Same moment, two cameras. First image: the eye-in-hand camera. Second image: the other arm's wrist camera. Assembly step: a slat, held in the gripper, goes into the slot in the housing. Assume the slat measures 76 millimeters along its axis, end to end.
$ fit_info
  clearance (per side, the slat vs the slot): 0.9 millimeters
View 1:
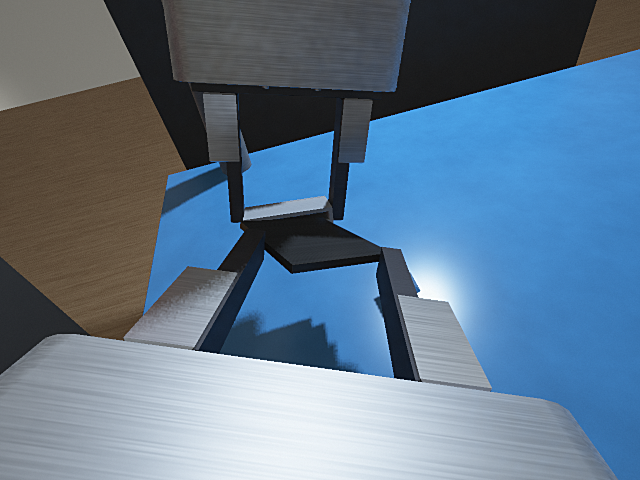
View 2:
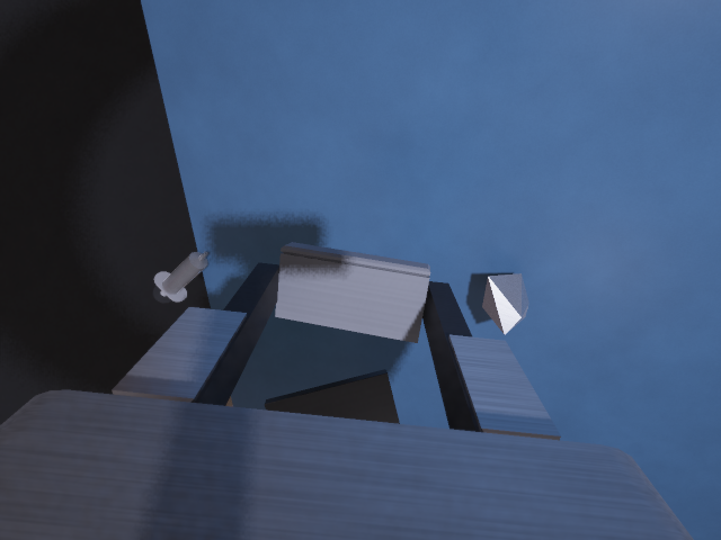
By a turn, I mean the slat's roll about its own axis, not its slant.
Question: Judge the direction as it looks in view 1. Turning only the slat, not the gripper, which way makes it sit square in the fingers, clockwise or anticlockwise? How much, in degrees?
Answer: 2° clockwise
